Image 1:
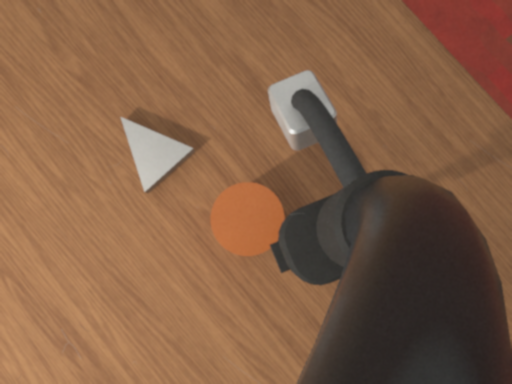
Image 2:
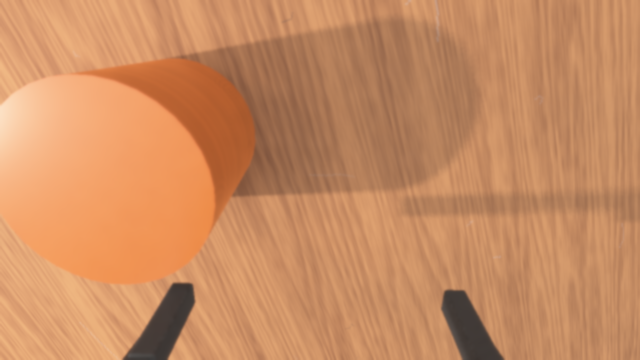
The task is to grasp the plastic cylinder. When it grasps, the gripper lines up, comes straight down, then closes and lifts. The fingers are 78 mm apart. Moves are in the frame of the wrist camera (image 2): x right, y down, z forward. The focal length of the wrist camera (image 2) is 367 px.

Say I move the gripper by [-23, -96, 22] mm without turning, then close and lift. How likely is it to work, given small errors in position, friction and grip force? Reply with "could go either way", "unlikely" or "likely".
unlikely

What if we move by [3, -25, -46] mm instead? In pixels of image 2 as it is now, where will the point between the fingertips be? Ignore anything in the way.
[330, 238]

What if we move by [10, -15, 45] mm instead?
[341, 229]

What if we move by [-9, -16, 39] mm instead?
[297, 228]

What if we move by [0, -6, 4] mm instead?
[318, 273]

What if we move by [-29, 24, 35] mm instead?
[248, 327]

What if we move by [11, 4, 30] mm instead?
[347, 283]

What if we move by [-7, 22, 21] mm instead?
[299, 336]
